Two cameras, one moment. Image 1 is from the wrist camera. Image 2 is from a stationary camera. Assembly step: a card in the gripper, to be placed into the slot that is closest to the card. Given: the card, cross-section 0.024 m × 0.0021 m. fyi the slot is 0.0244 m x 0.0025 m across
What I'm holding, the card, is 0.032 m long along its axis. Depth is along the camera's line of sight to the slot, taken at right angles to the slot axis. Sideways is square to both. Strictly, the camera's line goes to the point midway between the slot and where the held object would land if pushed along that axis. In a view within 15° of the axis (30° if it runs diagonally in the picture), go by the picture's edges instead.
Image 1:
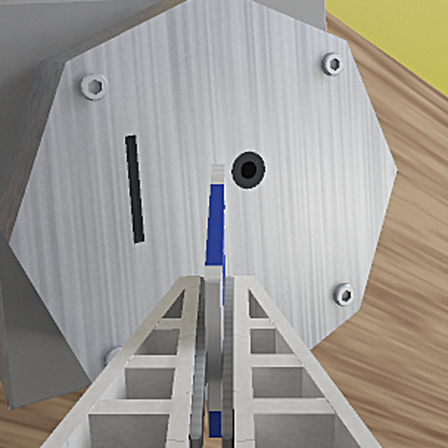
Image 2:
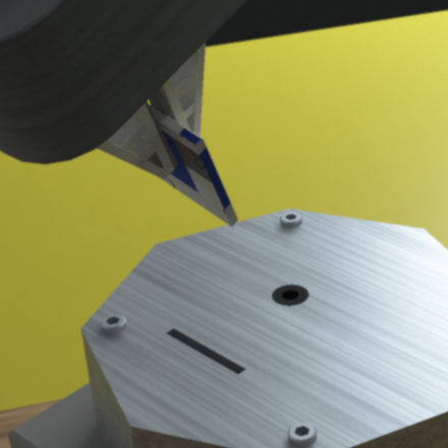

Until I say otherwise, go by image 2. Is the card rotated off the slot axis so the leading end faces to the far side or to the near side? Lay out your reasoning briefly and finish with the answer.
If it were straight, the card would be seen about 61° from end-on
It's seen about 33° from end-on
Its rear end leans 61 - 33 = 28° to the near side, so its leading end points to the far side
Answer: far side
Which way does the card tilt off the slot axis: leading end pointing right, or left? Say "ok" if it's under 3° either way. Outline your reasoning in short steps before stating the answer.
Leading end at (194, 196)
30 mm back along its center line: (156, 118)
If it were straight, that would be at (181, 67)
The difference has a component of 29.7 px left
At about 5.15 px/mm, that's 29.7 / 5.15 = 5.8 mm
Its rear end leans asin(5.8 / 30) = 11° that way, so its leading end points right
Answer: right
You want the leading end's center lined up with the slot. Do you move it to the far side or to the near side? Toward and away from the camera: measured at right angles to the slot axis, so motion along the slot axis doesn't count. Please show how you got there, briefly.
Image 2: leading end at (194, 196), slot at (205, 350)
Image 1: leading end at (219, 228), slot at (134, 189)
Let g be the gap along the axis, d the offset away from image 2's camera, and s the offset to the right in image 2
s ≈ 0.9 mm
In image 2 it looks 33.0 mm out along the axis: 0.8 g + 0.6 d = 33.0
In image 1 it looks -1.3 mm across the axis (down is positive): -1.0 d + 0.05 s = -1.3
Solving: g = 40.2 mm, d = 1.3 mm
Answer: near side
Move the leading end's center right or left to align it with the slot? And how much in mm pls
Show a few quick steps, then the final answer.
Leading end at (194, 196), slot at (205, 350)
Gap along the axis ≈ 40.4 mm
Pushed straight in, it lands at (208, 346)
Its miss has a component of 3.7 px right
Scale that way ≈ 4.37 px/mm
Offset = 3.7 / 4.37 = 0.8 mm
Answer: left, 0.8 mm
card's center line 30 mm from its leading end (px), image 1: (215, 352)
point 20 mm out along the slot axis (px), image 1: (167, 207)
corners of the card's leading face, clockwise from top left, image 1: (211, 163), (224, 163), (226, 288), (214, 288)
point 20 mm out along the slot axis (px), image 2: (198, 278)
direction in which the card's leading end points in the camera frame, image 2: [0.10, 0.51, 0.86]
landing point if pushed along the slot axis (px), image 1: (141, 186)
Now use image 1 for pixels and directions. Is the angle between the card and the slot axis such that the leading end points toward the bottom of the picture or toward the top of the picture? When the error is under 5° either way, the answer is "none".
up
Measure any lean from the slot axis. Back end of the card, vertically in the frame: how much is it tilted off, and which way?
27°, down
